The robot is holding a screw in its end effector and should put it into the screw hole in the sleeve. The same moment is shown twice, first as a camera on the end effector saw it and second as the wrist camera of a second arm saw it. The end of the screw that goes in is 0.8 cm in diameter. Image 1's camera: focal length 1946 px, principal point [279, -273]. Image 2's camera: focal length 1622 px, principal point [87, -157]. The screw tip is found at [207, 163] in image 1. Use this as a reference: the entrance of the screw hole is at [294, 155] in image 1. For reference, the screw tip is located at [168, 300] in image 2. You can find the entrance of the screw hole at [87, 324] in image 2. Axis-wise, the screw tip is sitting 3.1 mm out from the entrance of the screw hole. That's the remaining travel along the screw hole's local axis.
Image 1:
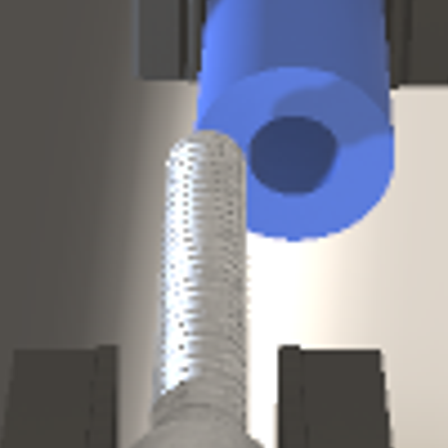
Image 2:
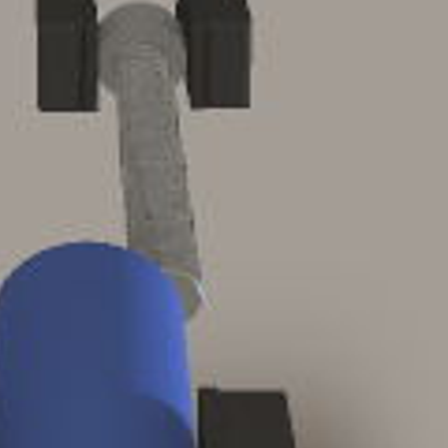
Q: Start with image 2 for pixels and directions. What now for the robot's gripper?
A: Swing the screw's rear end 4° away from the camera, pivoting on its leading end. Move the screw 0.009 m left. Then guide it straight in.
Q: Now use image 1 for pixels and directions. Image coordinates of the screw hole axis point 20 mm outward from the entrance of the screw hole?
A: [293, 277]
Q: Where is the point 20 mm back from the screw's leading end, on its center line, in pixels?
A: [203, 275]
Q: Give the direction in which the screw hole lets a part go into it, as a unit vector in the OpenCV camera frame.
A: [0.01, -0.35, 0.94]
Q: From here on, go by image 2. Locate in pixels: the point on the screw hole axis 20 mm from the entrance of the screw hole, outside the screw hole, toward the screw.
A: [87, 219]
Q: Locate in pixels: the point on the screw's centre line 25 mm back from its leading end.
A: [152, 165]
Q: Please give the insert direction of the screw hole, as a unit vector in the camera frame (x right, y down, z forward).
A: [0.00, 0.34, -0.94]
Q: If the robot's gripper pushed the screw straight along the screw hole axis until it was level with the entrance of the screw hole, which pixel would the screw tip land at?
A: [169, 318]
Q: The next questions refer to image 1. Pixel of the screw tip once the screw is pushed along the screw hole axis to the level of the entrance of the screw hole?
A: [208, 146]
